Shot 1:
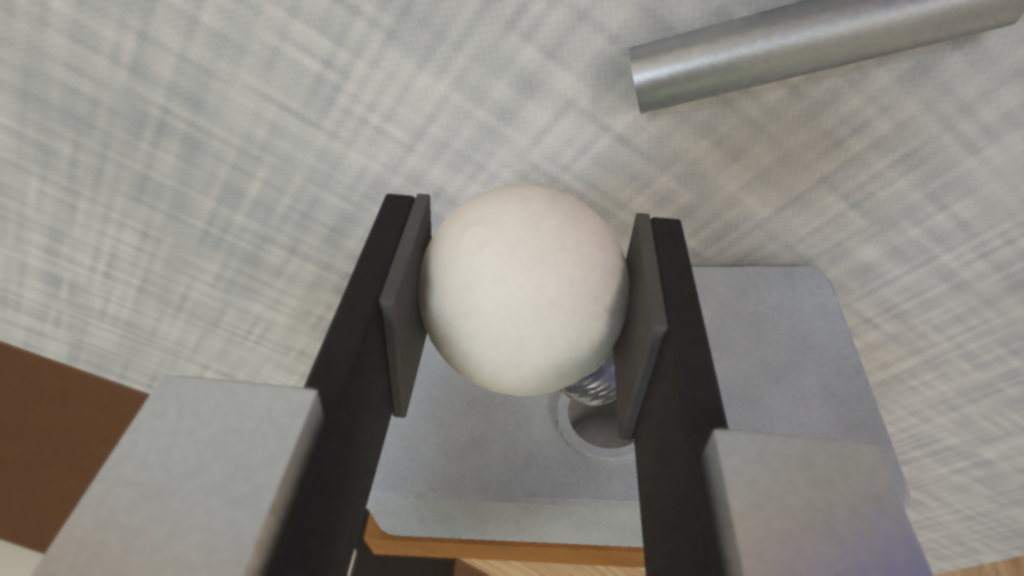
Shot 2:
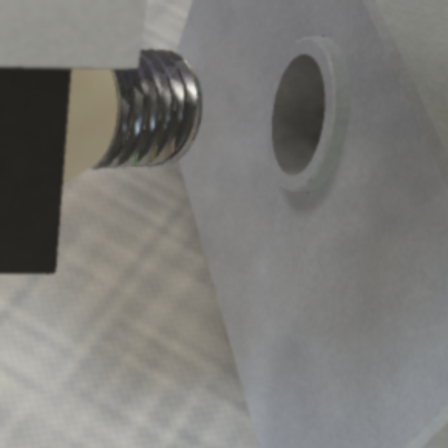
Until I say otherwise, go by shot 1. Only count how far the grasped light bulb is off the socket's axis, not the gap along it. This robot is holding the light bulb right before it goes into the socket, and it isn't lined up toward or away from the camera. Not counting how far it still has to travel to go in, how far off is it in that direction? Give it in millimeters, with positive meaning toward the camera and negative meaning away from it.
+4.2 mm
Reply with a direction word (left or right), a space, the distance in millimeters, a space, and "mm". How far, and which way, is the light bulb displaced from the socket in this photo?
left 2.9 mm
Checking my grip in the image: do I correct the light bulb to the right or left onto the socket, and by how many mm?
Right, 2.9 mm
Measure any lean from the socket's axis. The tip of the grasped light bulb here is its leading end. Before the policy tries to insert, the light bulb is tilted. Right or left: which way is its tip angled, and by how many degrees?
Right, 17 degrees
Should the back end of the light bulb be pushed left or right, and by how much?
Right, 17°
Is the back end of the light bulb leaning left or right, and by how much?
Left, 17°
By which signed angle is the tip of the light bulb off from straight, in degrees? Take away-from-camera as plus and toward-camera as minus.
+18°
